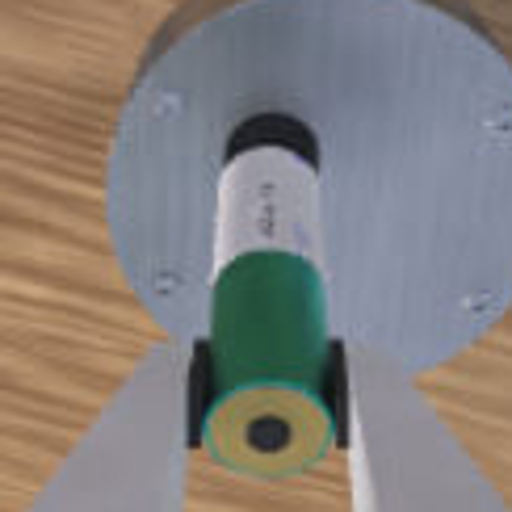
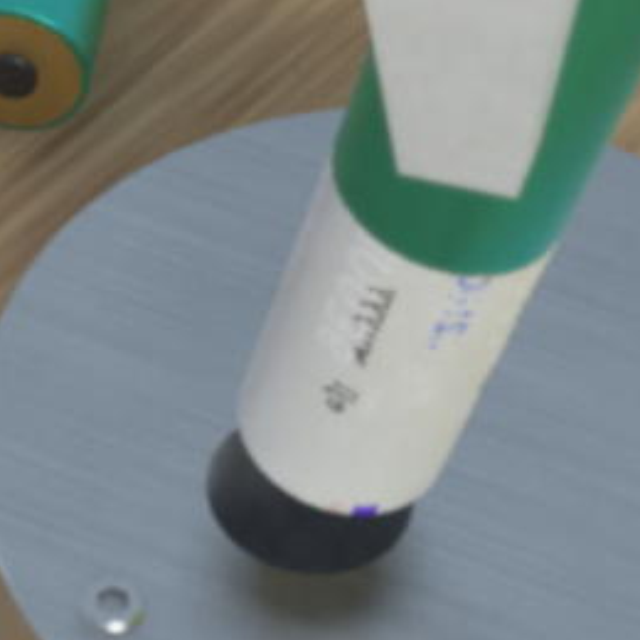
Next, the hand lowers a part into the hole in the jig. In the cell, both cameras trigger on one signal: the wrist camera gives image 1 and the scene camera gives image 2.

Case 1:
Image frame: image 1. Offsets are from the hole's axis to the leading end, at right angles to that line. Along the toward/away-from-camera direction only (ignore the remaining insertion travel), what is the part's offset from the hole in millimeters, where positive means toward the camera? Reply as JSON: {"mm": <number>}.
{"mm": -2}
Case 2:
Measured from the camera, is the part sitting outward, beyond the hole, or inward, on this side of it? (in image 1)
Outward
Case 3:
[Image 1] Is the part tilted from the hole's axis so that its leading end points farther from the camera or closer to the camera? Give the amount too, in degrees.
8° closer
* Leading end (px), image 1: (268, 188)
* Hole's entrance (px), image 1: (272, 157)
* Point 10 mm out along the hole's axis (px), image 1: (272, 176)
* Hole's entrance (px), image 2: (310, 490)
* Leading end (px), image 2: (341, 427)
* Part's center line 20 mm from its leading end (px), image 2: (398, 297)
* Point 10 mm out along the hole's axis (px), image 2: (321, 427)
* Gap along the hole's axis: 12 mm
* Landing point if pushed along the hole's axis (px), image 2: (326, 502)
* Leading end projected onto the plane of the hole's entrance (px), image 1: (268, 165)
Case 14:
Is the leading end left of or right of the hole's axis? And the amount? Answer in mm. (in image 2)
2 mm right
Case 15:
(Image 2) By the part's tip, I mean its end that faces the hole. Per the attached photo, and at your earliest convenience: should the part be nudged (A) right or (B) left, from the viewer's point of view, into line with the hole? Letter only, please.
B
